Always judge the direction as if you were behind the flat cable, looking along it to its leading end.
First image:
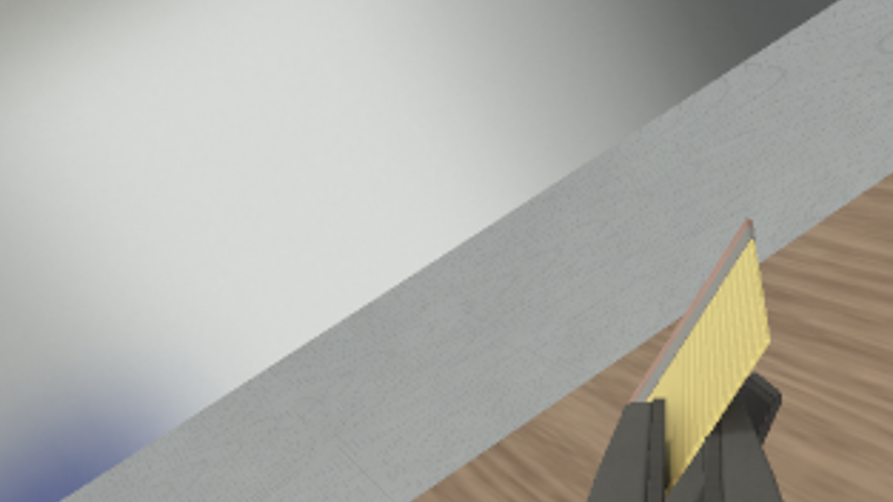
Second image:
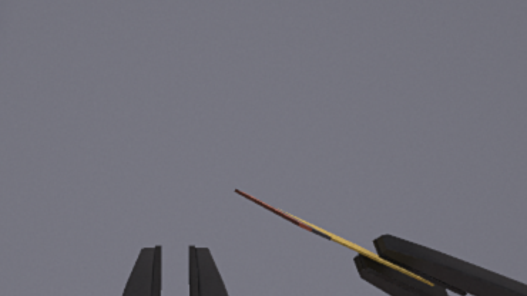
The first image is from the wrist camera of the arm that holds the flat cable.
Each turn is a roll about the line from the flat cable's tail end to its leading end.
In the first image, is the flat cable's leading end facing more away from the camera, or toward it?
Away
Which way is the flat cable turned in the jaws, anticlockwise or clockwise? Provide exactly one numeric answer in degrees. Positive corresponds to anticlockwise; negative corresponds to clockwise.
-31.7
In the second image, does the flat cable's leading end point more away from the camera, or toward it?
Toward
